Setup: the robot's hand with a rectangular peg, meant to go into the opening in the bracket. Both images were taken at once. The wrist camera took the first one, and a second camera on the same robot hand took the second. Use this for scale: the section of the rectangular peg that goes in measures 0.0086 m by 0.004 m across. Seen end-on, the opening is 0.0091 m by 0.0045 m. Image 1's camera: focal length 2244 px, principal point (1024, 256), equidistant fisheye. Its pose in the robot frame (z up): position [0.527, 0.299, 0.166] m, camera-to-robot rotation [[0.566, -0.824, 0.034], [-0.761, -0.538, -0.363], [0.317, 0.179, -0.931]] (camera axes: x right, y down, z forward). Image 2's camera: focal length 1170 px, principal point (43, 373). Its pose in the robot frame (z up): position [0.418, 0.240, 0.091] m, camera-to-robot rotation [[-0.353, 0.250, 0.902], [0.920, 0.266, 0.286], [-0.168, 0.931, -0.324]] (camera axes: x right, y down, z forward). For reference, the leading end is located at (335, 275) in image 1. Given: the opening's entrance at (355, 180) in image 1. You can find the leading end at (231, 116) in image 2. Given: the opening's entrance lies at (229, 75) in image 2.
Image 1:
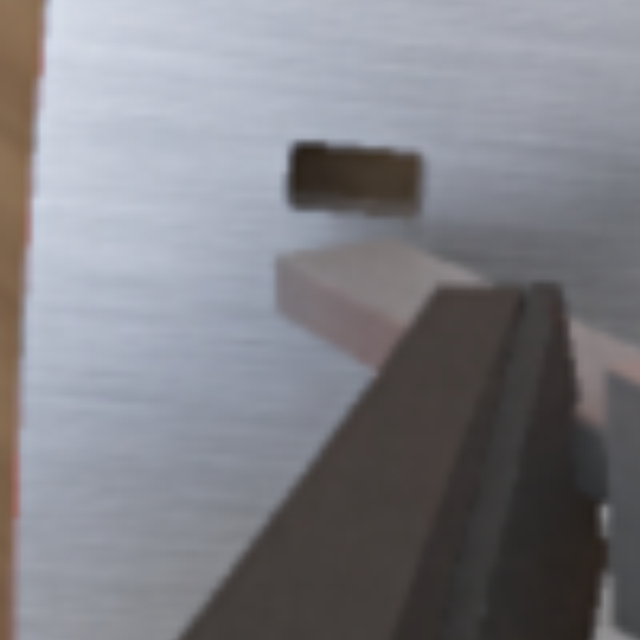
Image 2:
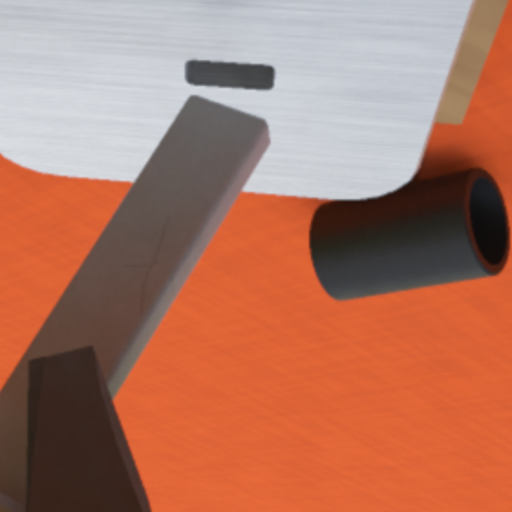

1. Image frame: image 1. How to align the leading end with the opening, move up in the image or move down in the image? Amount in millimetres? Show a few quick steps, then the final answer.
Leading end at (335, 275), opening at (355, 180)
Gap along the axis ≈ 7.9 mm
Pushed straight in, it lands at (333, 252)
Its miss has a component of 71.2 px down in the image
Scale that way ≈ 15.33 px/mm
Offset = 71.2 / 15.33 = 4.6 mm
Answer: Up, 4.6 mm

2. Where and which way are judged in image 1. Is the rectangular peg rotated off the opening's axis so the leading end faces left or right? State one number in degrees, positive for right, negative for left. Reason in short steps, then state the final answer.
Leading end at (335, 275)
30 mm back along its center line: (570, 397)
If it were straight, that would be at (349, 392)
The difference has a component of 223.0 px right
At about 20.1 px/mm, that's 223.0 / 20.1 = 11.1 mm
Its rear end leans asin(11.1 / 30) = 22° that way, so its leading end points left
Answer: -22

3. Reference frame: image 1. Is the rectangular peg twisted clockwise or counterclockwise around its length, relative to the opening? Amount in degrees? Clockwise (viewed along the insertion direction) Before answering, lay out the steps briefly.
Across its leading end, its midline runs from (334, 251) to (336, 299)
Matched to the opening, that would run from (337, 251) to (333, 299)
So it's rolled about 8° counterclockwise
Answer: Counterclockwise, 8 degrees

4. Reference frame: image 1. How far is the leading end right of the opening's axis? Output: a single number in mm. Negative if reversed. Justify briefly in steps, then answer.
Leading end at (335, 275), opening at (355, 180)
Gap along the axis ≈ 7.9 mm
Pushed straight in, it lands at (333, 252)
Its miss has a component of 26.3 px left
Scale that way ≈ 15.3 px/mm
Offset = 26.3 / 15.3 = 1.7 mm
Answer: -1.7

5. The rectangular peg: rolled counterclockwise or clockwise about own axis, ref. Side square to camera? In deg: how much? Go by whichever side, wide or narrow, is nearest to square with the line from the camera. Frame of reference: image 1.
Counterclockwise, 32 degrees

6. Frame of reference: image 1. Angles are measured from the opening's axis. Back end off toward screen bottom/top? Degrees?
Toward screen bottom, 3°

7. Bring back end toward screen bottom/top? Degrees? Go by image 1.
Toward screen top, 3°
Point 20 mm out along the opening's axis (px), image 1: (366, 232)
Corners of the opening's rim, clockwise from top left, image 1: (289, 139), (428, 151), (421, 220), (283, 208)
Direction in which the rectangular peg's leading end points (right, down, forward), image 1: [-0.64, -0.20, 0.74]
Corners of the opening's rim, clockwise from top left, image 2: (184, 59), (276, 65), (273, 91), (185, 84)
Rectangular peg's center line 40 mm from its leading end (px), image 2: (11, 467)
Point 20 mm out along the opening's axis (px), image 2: (205, 251)
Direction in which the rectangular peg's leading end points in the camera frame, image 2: [0.52, -0.82, 0.23]
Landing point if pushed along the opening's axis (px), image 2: (241, 47)

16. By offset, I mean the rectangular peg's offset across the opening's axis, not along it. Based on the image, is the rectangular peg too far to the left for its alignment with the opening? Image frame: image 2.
No

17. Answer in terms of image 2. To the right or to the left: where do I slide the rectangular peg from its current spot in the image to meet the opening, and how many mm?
To the left, 0.8 mm
